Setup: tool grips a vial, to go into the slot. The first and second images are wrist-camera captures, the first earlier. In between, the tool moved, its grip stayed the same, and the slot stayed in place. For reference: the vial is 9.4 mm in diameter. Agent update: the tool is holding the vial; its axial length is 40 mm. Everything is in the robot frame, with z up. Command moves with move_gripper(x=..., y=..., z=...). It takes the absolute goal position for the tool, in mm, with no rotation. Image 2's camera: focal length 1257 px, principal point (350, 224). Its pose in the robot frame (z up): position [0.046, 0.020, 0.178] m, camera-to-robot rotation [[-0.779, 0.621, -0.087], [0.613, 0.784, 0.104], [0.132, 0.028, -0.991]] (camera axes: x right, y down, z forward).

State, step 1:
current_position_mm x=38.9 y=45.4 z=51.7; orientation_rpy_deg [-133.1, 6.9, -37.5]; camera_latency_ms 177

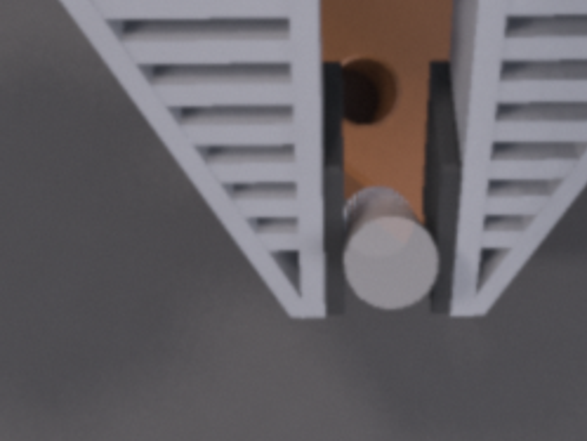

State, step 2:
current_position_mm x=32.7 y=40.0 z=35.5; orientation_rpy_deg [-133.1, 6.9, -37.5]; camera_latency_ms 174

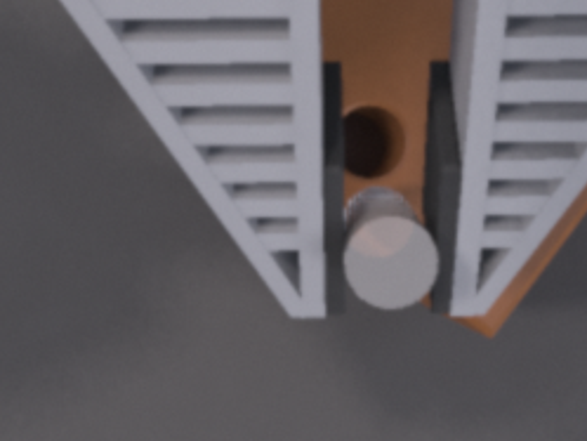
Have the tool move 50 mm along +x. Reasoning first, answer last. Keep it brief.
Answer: Now at x=32.7 y=40.0 z=35.5
Move by x=50.0 y=0.0 z=0.0
x: 32.7 + 50.0 = 82.7
y: 40.0 + 0.0 = 40.0
z: 35.5 + 0.0 = 35.5
Answer: move_gripper(x=82.7, y=40.0, z=35.5)
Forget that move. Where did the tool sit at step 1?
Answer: x=38.9 y=45.4 z=51.7
